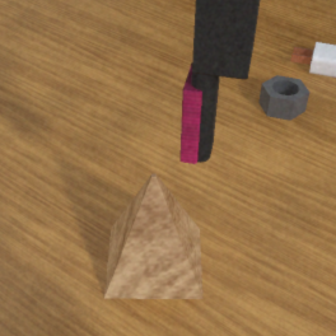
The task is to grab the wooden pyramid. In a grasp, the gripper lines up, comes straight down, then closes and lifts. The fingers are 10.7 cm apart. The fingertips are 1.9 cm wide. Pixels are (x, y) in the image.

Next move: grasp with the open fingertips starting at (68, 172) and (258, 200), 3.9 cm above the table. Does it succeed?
No.
